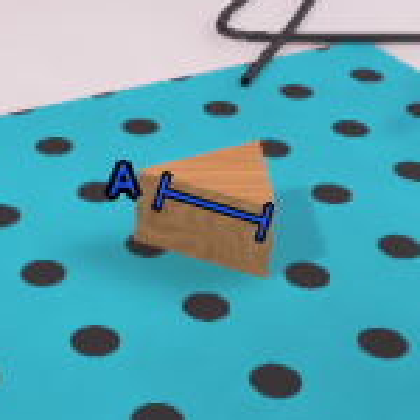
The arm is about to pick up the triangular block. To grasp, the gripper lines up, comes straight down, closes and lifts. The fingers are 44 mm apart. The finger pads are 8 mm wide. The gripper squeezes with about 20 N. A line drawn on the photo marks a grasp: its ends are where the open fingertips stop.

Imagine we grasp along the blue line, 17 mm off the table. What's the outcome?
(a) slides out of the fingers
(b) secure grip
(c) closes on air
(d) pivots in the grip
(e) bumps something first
e
